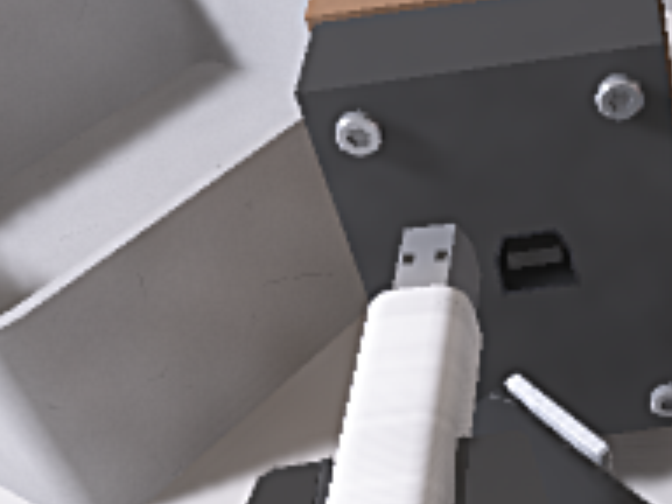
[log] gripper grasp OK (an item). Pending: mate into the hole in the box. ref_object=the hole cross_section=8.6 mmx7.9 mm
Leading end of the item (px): [438, 251]
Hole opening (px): [534, 261]
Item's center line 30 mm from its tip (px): [406, 447]
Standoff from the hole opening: 7.4 mm
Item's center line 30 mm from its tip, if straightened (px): [420, 445]
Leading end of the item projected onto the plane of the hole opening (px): [441, 212]
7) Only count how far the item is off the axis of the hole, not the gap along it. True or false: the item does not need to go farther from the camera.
False
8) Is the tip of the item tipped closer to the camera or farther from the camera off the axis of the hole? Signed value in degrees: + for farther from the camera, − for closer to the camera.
-1
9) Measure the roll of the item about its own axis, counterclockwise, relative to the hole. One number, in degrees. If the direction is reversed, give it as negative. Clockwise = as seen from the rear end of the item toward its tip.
0
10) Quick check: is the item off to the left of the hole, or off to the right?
It's off to the left.
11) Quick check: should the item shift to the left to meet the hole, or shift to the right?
It should shift to the right.
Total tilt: 3 deg
